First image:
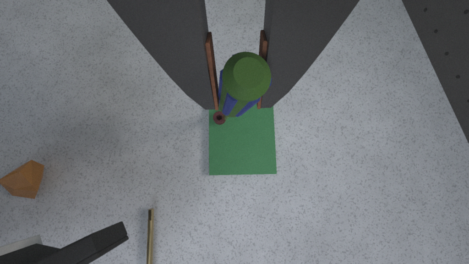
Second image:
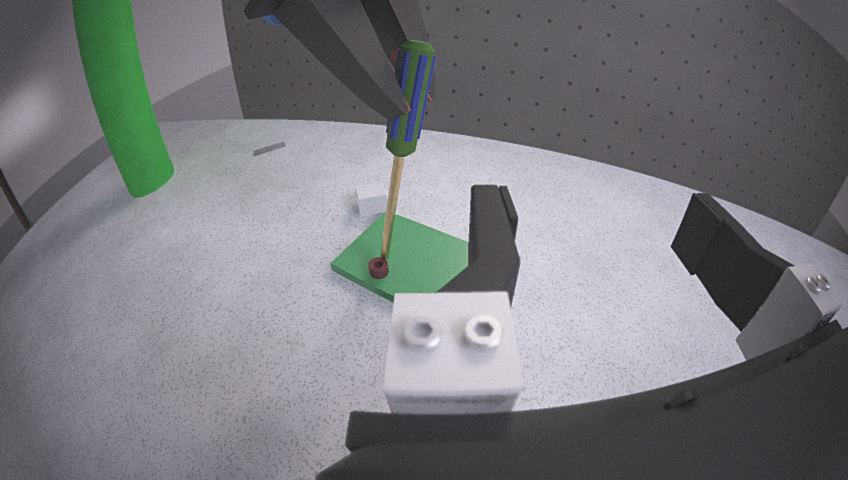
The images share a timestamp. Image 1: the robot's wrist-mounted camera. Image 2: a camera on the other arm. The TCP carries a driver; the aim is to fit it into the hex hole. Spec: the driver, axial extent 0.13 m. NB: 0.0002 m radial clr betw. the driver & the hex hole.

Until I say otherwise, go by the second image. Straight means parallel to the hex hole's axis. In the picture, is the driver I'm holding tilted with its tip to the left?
Yes

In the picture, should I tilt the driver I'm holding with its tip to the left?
No

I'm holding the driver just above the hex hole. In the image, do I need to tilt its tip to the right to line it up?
Yes

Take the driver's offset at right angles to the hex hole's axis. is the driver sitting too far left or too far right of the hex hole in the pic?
too far right

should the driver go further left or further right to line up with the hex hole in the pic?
further left

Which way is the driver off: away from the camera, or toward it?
away

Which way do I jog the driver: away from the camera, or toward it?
toward

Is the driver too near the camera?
No
